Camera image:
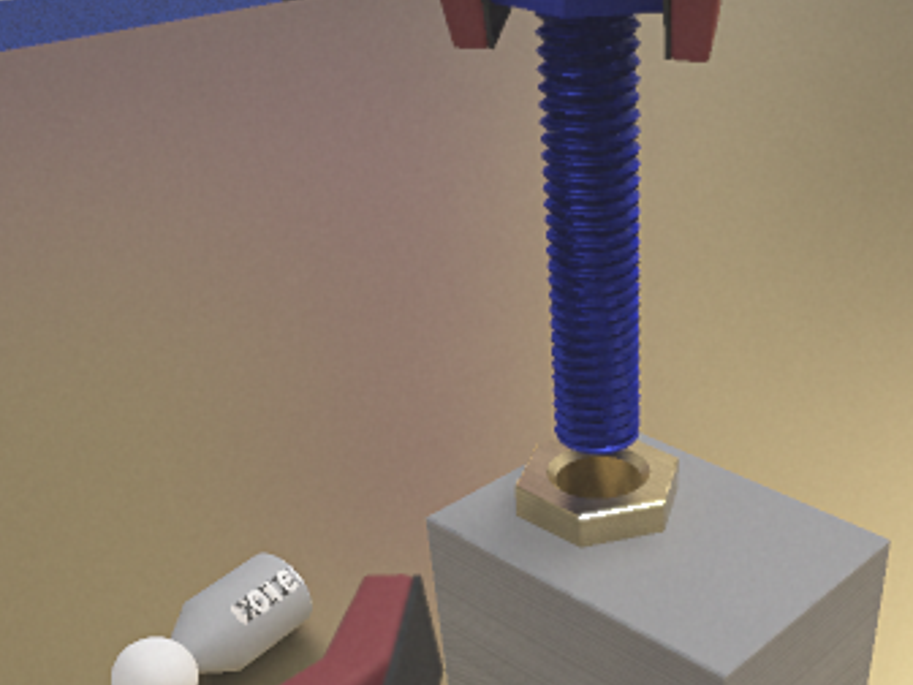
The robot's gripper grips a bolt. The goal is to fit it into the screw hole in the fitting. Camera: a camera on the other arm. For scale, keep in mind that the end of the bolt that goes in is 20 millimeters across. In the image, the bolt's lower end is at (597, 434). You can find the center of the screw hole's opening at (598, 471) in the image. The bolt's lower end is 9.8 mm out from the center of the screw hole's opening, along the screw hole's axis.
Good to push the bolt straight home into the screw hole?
Yes. It's lined up and straight, so push it straight in.
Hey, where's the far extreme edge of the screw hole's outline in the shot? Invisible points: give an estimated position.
(598, 449)
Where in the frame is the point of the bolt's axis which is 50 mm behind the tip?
(592, 219)
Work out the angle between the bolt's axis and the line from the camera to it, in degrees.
61°
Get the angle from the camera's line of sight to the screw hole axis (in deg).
59°
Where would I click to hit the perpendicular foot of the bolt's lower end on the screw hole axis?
(597, 434)
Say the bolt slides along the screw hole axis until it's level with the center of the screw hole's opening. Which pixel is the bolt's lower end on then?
(598, 471)
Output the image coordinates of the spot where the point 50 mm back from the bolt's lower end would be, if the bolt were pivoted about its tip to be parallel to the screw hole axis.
(592, 219)
